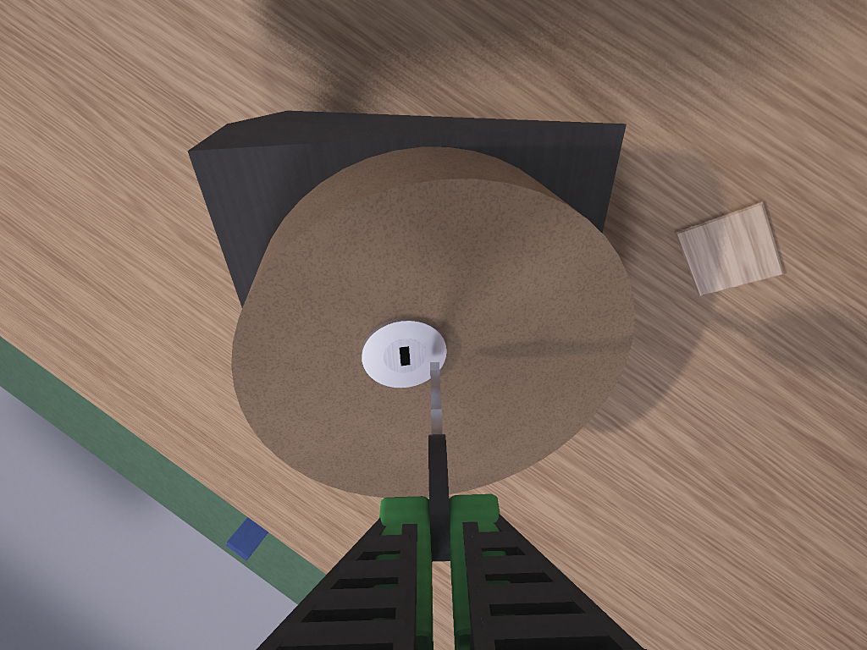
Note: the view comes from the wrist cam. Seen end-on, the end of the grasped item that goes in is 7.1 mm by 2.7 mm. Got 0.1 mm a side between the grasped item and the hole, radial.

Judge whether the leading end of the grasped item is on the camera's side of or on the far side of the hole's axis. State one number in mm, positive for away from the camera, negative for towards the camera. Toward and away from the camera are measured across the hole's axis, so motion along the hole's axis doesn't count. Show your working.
Tip at [434, 364], hole at [404, 356]
Gap along the axis ≈ 3.5 mm
Pushed straight in, it lands at [432, 357]
Its miss has a component of 7.4 px away from the camera
Scale that way ≈ 2.51 px/mm
Offset = 7.4 / 2.51 = 2.9 mm
So: 2.9
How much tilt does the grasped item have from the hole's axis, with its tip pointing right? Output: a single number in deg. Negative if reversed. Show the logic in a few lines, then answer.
Tip at [434, 364]
50 mm back along its center line: [439, 525]
If it were straight, that would be at [475, 521]
The difference has a component of 35.7 px left
At about 4.91 px/mm, that's 35.7 / 4.91 = 7.3 mm
Its tail end leans asin(7.3 / 50) = 8° that way, so its tip points right
So: 8
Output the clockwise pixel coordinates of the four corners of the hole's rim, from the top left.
[399, 347], [409, 346], [410, 364], [400, 366]
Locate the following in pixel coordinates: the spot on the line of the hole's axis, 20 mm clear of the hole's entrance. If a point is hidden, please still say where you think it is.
[413, 403]
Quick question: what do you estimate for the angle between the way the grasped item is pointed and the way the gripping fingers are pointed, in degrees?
0
